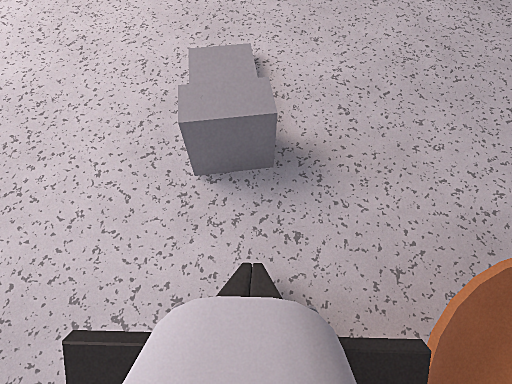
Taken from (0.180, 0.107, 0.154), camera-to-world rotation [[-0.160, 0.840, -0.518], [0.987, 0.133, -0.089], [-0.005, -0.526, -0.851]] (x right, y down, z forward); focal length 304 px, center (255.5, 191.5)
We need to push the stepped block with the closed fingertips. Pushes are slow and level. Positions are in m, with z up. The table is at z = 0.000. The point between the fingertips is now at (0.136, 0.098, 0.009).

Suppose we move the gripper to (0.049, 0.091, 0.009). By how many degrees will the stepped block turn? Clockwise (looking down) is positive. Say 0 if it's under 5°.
-14

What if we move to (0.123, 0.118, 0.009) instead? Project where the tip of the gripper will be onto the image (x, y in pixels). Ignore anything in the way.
(295, 251)

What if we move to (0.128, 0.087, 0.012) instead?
(232, 250)

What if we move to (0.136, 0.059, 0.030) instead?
(163, 242)

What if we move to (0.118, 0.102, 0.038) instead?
(268, 210)

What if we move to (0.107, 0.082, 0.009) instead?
(232, 214)

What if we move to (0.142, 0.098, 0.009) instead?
(249, 284)
